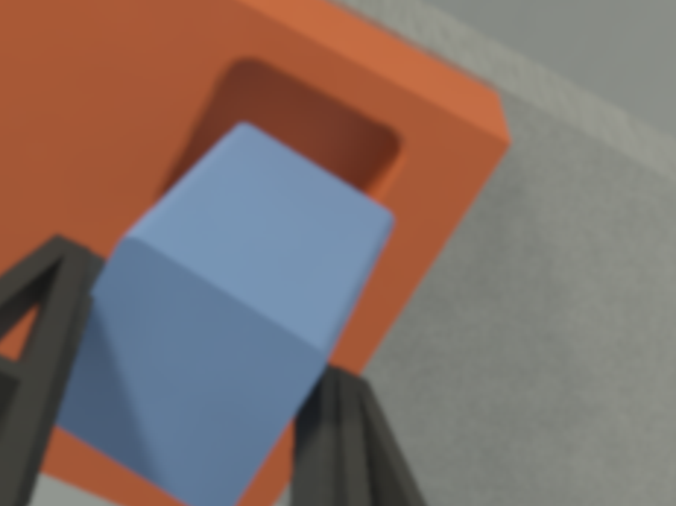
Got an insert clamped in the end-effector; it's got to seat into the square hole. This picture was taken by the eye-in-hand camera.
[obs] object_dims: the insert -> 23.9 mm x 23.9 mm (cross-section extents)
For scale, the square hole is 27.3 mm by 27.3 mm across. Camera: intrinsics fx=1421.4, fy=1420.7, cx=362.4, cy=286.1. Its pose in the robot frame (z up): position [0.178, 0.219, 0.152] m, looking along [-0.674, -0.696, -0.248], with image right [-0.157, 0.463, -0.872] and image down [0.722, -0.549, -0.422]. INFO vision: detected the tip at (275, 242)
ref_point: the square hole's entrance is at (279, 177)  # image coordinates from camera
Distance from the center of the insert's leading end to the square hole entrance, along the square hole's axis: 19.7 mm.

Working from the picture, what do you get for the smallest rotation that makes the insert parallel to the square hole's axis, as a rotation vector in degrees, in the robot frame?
[-5, 13, -1]
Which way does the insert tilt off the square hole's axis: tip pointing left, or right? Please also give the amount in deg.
12° right
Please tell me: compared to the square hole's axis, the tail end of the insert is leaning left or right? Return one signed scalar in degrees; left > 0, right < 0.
12
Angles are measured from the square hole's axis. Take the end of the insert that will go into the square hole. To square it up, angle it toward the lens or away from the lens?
Toward the lens
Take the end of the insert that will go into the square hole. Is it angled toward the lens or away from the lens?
Away from the lens
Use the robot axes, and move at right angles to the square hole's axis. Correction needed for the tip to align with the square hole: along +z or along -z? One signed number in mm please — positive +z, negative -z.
0.3
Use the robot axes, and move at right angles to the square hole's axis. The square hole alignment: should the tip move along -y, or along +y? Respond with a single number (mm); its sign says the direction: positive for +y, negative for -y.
0.2
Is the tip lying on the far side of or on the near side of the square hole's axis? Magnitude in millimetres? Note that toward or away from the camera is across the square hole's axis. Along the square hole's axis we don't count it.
0.3 mm to the far side
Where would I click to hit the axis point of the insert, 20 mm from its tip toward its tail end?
(236, 297)
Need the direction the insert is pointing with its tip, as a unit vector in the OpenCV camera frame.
[0.18, -0.36, 0.92]
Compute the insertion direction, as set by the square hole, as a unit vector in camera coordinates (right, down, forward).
[-0.02, -0.48, 0.88]
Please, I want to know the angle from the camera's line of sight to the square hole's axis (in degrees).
24
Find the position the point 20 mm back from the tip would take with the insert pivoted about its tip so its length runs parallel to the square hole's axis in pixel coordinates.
(269, 318)
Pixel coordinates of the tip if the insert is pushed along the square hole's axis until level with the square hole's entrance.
(280, 179)
